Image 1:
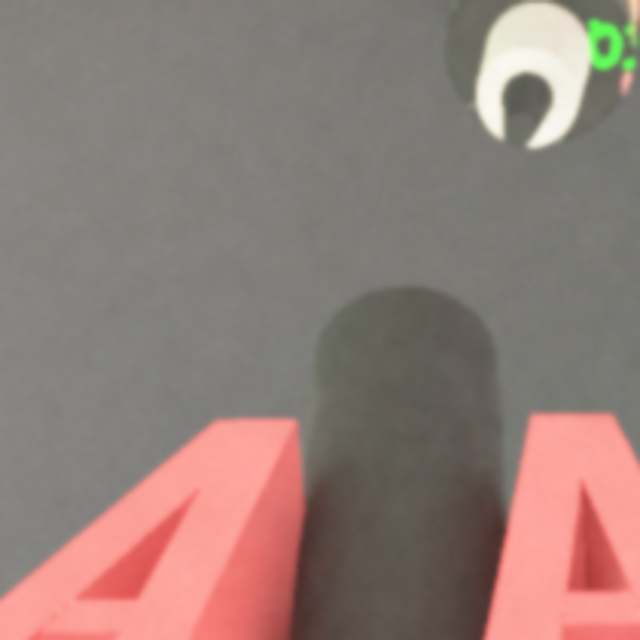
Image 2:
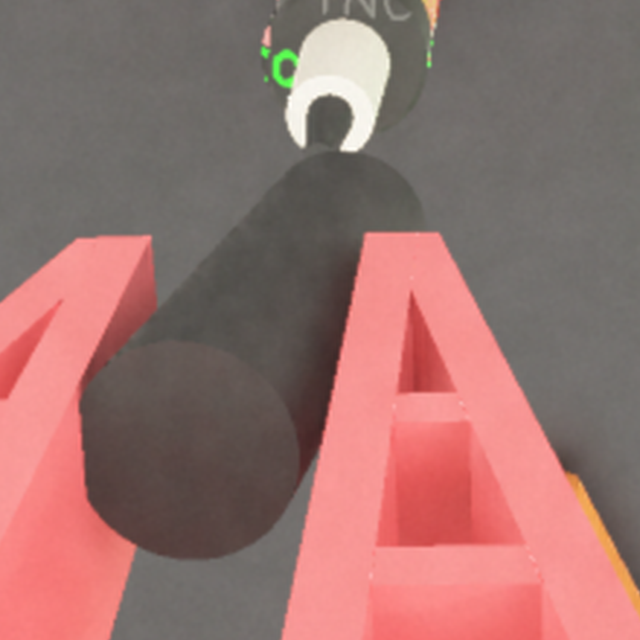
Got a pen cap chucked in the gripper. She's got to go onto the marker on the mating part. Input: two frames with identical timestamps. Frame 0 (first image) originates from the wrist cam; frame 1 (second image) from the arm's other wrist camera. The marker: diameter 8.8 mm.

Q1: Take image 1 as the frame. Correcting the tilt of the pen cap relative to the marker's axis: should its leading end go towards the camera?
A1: no
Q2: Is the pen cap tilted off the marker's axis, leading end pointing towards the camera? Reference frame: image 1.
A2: yes
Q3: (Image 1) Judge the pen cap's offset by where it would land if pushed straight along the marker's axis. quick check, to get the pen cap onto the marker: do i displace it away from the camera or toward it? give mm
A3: toward the camera, 8.1 mm
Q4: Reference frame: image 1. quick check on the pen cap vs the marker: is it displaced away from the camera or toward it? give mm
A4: away from the camera, 8.1 mm
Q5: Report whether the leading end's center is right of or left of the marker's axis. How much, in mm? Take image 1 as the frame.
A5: 2.9 mm left
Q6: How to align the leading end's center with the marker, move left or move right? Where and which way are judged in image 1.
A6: right
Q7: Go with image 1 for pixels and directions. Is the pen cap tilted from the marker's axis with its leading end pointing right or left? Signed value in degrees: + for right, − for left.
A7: -7
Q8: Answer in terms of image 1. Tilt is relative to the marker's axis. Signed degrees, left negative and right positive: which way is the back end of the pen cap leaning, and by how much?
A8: +7°
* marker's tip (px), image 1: (518, 130)
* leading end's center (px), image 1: (406, 366)
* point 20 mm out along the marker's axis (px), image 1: (499, 204)
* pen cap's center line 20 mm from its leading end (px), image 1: (404, 531)
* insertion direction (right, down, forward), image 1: [-0.02, -0.40, 0.92]
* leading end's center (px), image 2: (345, 230)
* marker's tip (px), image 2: (319, 157)
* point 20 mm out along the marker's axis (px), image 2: (295, 246)
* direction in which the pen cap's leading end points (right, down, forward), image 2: [0.08, -0.28, 0.96]
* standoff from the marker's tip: 33.5 mm
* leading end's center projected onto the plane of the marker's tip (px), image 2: (377, 81)
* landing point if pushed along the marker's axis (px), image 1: (454, 217)
